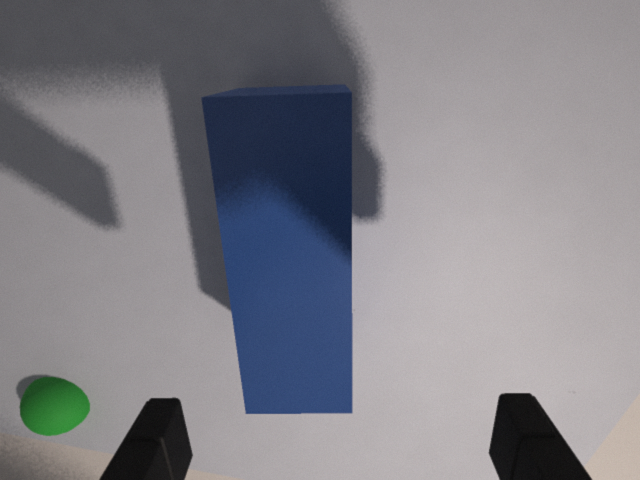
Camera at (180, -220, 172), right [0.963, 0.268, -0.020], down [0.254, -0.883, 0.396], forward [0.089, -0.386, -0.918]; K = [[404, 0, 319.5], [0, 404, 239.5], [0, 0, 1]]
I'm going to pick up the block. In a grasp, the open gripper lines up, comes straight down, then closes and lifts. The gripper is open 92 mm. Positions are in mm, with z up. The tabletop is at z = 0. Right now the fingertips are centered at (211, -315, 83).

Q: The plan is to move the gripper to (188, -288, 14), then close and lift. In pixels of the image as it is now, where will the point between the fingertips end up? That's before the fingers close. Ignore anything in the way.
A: (301, 236)

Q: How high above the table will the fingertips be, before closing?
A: 14 mm

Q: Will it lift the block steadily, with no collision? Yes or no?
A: Yes

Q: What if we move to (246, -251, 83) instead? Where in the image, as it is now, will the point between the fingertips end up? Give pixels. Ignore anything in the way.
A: (550, 272)

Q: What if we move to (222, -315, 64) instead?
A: (368, 388)

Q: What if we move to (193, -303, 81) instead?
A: (292, 378)

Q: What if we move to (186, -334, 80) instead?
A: (247, 443)

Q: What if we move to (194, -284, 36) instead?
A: (317, 255)

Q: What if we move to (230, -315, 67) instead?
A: (392, 399)

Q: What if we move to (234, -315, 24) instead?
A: (385, 328)

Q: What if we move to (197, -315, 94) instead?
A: (293, 449)
